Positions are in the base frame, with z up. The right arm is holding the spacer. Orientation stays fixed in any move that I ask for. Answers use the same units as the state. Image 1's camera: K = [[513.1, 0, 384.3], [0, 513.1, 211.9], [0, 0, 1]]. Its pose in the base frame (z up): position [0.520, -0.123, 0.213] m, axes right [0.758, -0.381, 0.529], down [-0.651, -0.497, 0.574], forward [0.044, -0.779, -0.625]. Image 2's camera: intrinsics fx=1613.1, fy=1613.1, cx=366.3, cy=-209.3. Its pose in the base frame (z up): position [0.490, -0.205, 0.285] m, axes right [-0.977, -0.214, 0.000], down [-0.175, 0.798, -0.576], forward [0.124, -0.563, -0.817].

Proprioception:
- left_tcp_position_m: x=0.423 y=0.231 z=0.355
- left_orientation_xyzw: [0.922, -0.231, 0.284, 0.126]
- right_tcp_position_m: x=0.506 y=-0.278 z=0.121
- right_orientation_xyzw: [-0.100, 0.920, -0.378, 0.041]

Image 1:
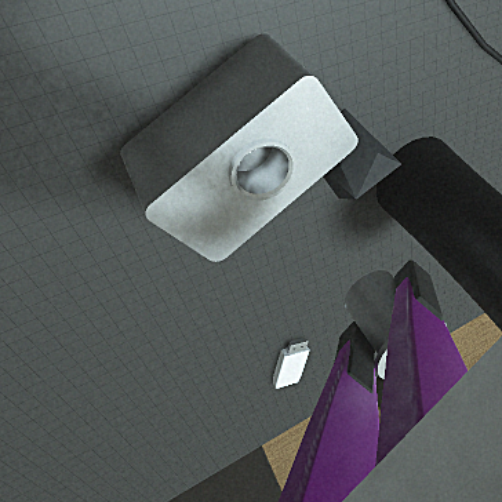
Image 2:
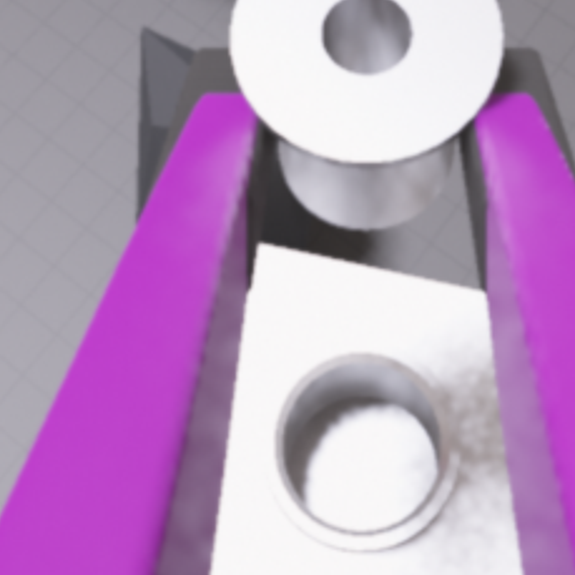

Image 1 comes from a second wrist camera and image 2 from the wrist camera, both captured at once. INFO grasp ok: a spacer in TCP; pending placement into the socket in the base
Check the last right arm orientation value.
[-0.100, 0.920, -0.378, 0.041]
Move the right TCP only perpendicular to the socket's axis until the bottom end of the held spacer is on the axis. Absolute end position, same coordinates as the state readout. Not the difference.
x=0.503 y=-0.262 z=0.121
